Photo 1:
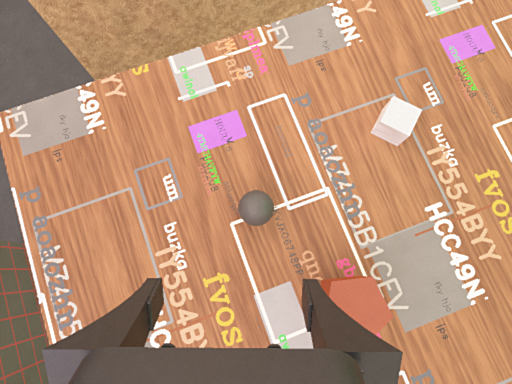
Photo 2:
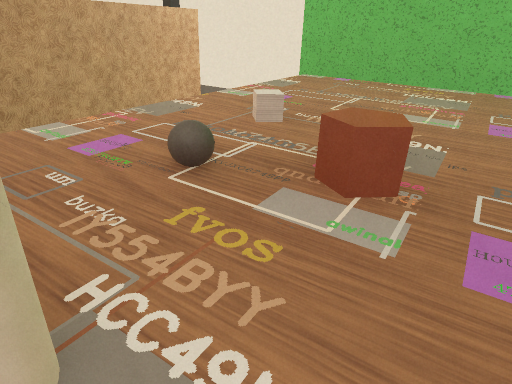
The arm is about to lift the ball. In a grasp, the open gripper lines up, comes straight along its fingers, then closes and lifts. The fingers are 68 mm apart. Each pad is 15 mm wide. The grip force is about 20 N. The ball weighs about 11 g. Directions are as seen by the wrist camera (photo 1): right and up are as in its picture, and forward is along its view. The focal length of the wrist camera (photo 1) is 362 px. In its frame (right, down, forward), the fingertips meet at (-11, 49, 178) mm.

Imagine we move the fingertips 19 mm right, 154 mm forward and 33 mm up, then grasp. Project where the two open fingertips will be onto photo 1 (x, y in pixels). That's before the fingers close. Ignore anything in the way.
(227, 208) and (301, 209)

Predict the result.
It's held firmly, and lifts cleanly.
